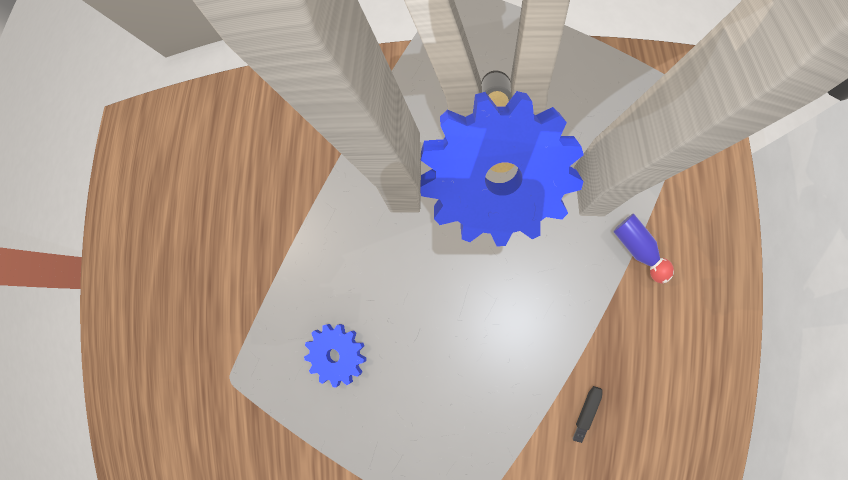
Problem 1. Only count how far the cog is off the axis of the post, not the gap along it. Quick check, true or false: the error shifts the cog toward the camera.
False
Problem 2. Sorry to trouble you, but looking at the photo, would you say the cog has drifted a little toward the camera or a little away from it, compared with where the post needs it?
away
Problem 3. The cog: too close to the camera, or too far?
Too far
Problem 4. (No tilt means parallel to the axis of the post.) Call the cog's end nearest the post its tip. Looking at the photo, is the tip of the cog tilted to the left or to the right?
To the left.
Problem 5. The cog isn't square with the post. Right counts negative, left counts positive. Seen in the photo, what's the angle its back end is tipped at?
-7°
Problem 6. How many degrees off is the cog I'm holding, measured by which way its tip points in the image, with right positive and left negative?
-7°
